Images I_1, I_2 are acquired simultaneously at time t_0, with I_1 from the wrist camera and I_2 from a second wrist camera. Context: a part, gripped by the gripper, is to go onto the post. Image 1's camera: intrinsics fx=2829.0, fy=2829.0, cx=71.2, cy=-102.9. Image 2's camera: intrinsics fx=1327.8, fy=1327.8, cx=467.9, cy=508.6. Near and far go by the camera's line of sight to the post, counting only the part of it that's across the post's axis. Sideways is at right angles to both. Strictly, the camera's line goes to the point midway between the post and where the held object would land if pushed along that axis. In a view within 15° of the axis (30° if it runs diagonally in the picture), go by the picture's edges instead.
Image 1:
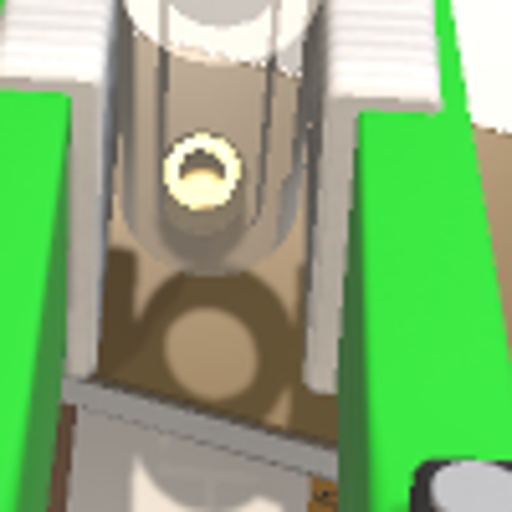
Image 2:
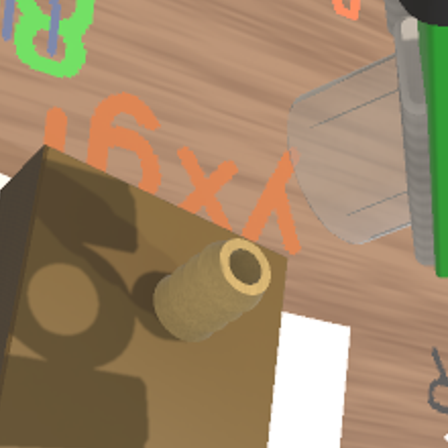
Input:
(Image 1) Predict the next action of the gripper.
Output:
Tilt the part's tail end 19° down in the image, pivoting on its leading end. Move the part 4.8 mm up in the image. Then push it straight on.
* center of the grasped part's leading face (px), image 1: [209, 195]
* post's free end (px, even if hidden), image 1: [201, 171]
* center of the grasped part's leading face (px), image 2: [332, 170]
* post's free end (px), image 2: [245, 266]
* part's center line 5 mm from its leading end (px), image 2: [378, 151]
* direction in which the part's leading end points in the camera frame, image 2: [-0.86, 0.22, 0.45]
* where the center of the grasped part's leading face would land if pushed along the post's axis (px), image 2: [205, 262]
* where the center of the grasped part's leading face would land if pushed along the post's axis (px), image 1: [205, 228]
